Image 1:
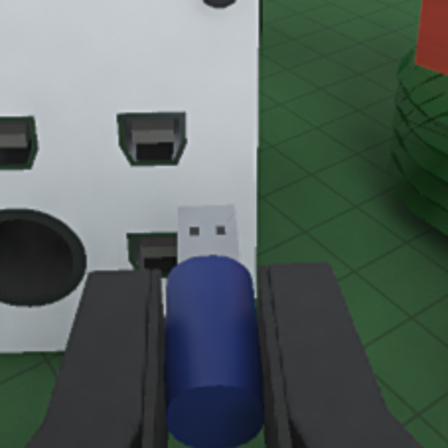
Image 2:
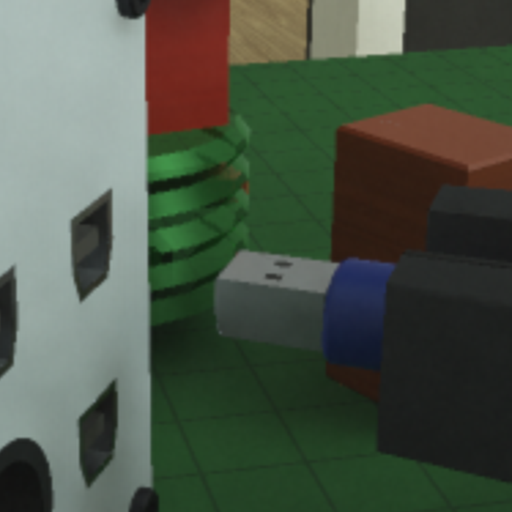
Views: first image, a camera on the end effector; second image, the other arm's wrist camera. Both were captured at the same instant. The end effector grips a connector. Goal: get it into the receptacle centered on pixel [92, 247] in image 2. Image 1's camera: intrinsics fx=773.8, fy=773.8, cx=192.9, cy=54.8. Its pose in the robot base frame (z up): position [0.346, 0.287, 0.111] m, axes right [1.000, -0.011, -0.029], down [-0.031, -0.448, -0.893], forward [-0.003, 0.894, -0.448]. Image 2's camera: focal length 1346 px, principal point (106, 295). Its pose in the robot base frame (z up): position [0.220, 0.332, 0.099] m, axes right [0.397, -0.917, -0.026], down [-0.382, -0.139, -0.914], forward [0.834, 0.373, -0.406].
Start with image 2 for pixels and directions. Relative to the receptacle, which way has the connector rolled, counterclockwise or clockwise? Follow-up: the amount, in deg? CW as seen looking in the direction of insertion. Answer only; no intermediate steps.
counterclockwise, 1°
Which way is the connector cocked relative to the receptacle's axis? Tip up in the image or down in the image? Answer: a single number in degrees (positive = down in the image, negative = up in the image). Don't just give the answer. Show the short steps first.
Tip at (226, 294)
10 mm back along its center line: (316, 307)
If it were straight, that would be at (316, 307)
The difference has a component of 0.0 px down in the image
At about 9.46 px/mm, that's 0.0 / 9.46 = 0.0 mm
Its tail end leans asin(0.0 / 10) = 0° that way
Answer: 0
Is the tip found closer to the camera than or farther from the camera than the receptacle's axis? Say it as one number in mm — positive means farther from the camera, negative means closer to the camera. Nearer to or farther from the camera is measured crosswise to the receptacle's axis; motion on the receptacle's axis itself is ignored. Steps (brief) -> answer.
Image 2: tip at (226, 294), receptacle at (92, 247)
Image 1: tip at (207, 225), receptacle at (152, 139)
Let g be the gap along the axis, d the offset away from image 2's camera, and s the offset downward in image 2
s ≈ 3.0 mm
In image 2 it looks 15.1 mm out along the axis: 0.92 g + 0.39 d = 15.1
In image 1 it looks 8.5 mm across the axis (right is positive): 0.95 d - 0.31 s = 8.5
Solving: g = 12.2 mm, d = 9.9 mm
Answer: +9.9
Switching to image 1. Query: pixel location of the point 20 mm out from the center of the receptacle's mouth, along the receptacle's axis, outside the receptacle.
(147, 223)
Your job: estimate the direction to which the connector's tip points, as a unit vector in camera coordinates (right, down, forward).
[-0.01, -0.45, 0.89]
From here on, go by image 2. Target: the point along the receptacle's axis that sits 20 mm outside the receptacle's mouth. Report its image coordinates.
(276, 272)
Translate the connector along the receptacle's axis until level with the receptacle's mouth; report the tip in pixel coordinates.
(123, 279)
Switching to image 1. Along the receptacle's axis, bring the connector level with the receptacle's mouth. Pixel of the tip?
(205, 174)
